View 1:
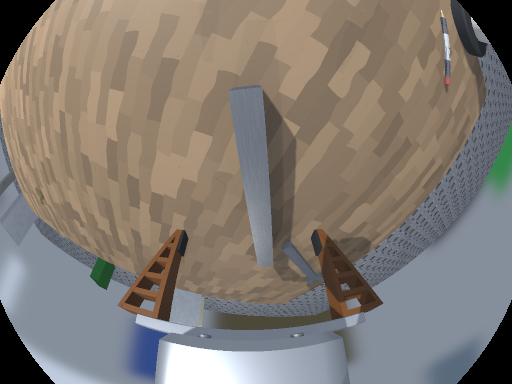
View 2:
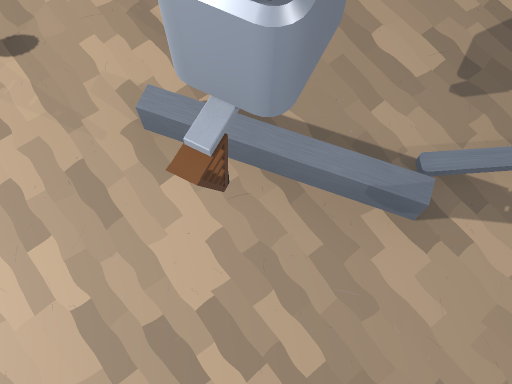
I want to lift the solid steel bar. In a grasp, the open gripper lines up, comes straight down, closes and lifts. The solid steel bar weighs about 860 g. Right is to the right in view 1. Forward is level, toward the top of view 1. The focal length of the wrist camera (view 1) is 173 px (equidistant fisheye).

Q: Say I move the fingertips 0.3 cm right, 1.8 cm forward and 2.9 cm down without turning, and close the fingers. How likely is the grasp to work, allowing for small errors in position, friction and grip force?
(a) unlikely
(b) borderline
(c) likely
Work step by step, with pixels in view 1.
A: Open fingertips: (194, 186) and (310, 186)
Their height above the table: 3.3 cm
Way in: clear.
Between the pads: nothing. They close 0.3 cm short of it.
Answer: a
